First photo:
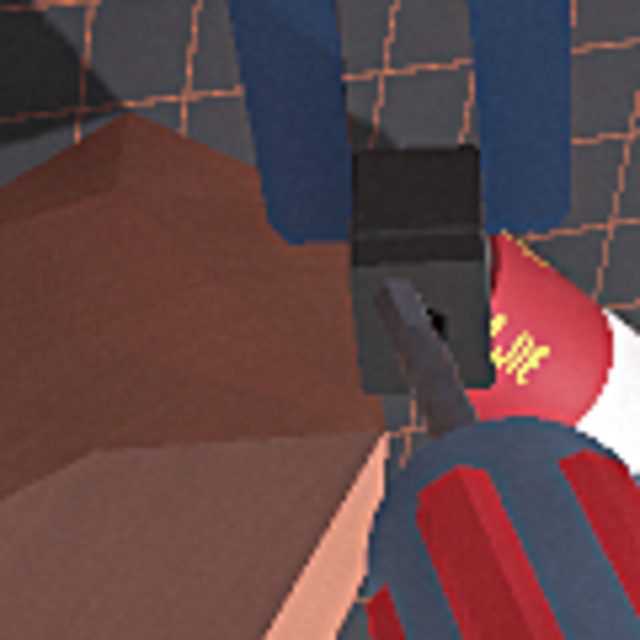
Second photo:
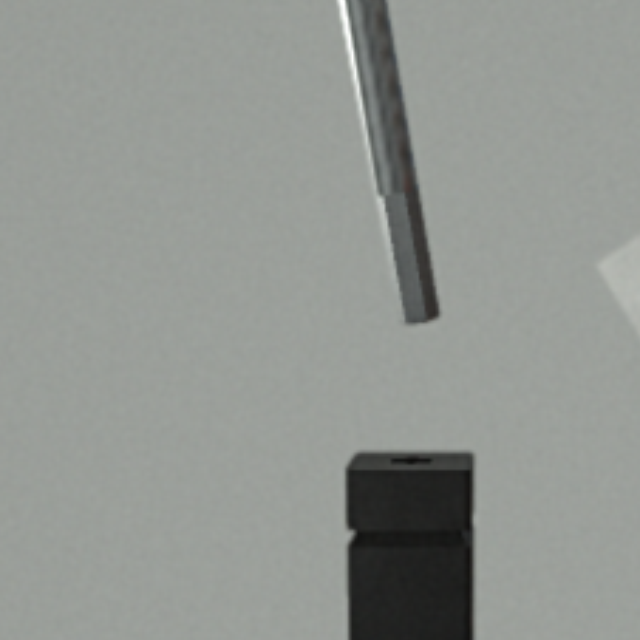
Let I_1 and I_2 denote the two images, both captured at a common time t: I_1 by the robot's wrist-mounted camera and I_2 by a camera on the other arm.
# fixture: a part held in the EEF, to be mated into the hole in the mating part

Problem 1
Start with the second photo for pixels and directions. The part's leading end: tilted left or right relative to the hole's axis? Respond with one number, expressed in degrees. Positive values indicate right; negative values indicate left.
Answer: 9
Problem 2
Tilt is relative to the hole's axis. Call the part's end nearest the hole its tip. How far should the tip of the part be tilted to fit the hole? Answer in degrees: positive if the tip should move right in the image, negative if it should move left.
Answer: -9°
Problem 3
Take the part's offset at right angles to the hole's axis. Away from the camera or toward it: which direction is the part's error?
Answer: Toward the camera.
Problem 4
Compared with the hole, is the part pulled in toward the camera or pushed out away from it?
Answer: Pulled in
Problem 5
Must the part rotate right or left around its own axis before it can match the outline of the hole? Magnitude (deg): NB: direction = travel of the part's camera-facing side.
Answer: Can't tell exactly from this view: probably between 37° left and 6° left. A closer look or another angle would help.
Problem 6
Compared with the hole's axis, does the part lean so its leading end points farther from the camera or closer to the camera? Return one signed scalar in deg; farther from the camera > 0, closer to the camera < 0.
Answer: 4
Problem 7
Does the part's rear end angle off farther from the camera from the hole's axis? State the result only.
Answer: No
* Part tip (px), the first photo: (396, 299)
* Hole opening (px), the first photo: (423, 328)
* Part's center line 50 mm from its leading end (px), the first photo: (523, 576)
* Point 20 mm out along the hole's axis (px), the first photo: (424, 449)
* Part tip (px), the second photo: (419, 320)
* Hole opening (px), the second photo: (411, 460)
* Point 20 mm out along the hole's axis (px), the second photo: (408, 219)
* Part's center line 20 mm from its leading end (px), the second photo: (374, 59)
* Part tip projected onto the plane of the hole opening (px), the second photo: (421, 475)
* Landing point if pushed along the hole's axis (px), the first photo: (396, 230)
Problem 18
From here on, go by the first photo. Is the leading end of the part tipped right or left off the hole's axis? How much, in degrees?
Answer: Left, 9°
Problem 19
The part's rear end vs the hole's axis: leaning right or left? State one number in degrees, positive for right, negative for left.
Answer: 9
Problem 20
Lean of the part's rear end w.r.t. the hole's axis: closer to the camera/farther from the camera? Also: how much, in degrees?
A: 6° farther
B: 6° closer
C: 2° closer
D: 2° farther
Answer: B
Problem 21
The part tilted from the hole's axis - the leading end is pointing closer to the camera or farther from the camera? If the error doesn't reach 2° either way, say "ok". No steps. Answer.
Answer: Farther
